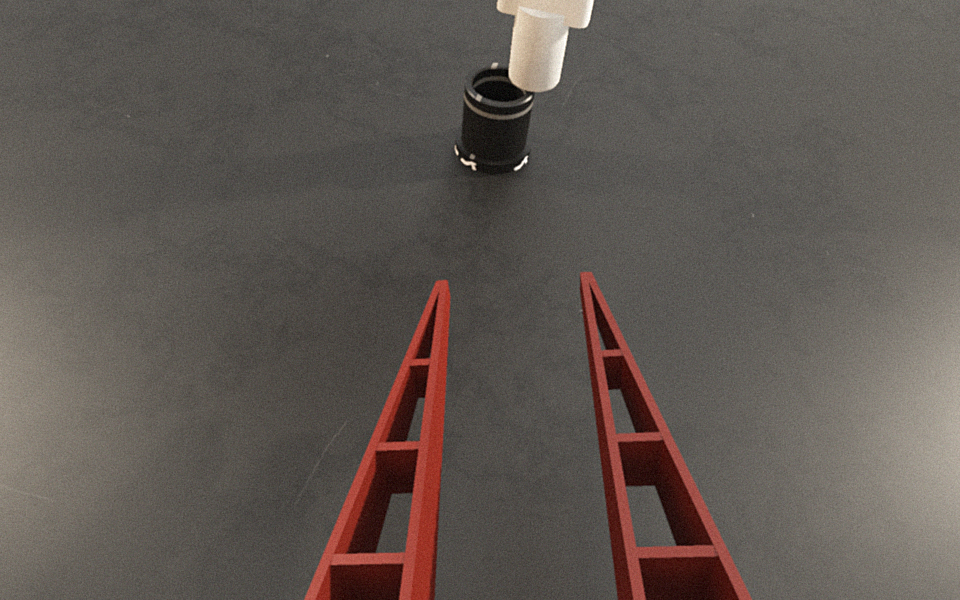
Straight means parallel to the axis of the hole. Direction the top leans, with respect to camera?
Away from the camera.

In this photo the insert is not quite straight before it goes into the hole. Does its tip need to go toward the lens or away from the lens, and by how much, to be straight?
Away from the lens, 2°

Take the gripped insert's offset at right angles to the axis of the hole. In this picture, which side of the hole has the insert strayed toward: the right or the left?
It has strayed toward the right.

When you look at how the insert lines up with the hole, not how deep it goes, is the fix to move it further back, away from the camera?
No

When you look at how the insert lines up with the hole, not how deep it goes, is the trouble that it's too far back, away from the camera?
Yes

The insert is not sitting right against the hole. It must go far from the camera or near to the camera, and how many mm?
Near to the camera, by 5 mm.
